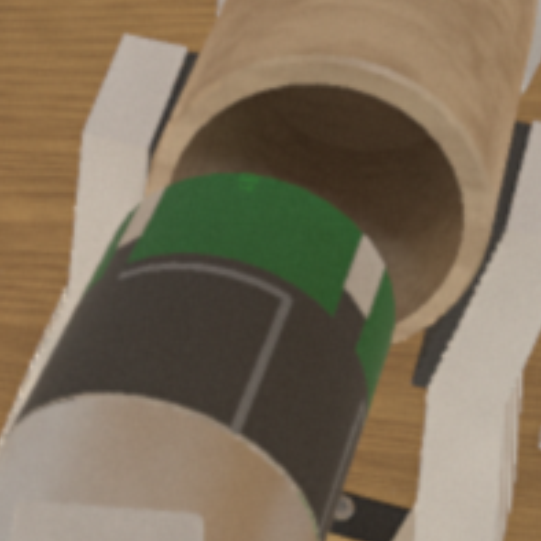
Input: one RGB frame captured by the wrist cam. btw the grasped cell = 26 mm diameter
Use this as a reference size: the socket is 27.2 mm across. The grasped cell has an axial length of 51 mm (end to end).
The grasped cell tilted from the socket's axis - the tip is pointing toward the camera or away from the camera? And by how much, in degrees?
0°

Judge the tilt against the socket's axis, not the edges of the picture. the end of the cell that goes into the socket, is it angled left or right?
right

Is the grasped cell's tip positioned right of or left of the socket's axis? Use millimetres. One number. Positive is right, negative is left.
-3.1
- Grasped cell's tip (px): (244, 305)
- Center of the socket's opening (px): (308, 227)
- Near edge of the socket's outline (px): (358, 90)
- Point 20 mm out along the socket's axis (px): (257, 377)
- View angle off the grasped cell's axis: 42°
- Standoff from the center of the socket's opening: 12.0 mm
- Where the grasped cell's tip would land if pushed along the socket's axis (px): (275, 219)
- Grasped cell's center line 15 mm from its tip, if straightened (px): (200, 428)
